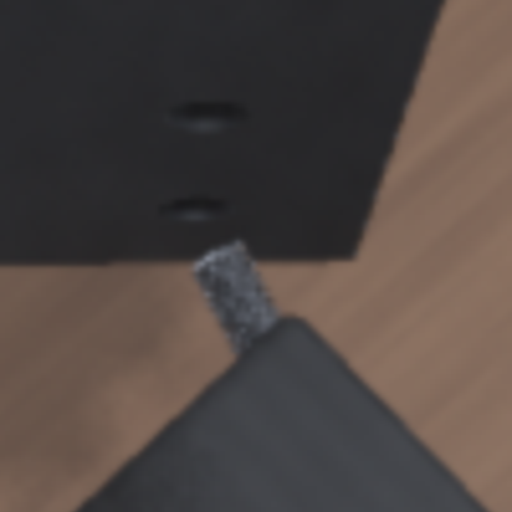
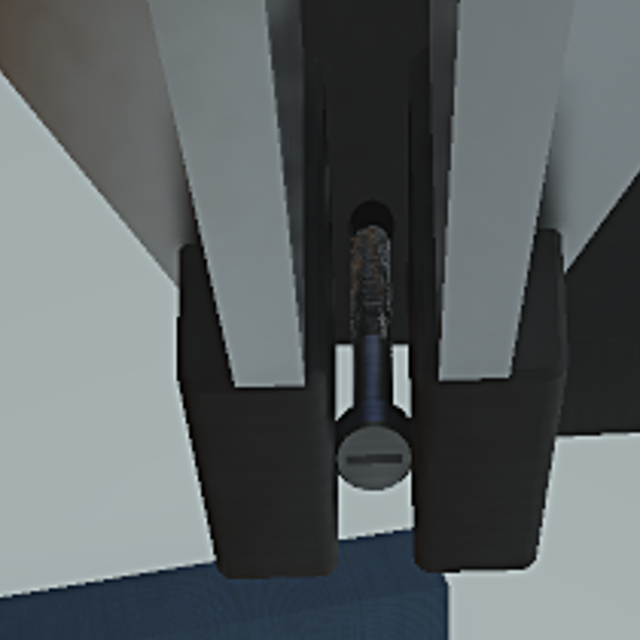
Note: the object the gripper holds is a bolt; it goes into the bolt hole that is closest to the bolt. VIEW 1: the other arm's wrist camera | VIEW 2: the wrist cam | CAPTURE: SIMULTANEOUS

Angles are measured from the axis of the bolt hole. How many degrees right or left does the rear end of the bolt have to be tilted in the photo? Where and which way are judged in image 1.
26° left.

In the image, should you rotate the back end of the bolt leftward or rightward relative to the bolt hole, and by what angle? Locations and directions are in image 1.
Leftward, 26°

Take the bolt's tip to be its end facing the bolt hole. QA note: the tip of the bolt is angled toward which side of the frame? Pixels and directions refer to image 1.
Left

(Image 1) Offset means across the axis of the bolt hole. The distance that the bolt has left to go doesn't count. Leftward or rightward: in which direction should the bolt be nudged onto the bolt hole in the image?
Leftward

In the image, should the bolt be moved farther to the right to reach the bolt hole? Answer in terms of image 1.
No
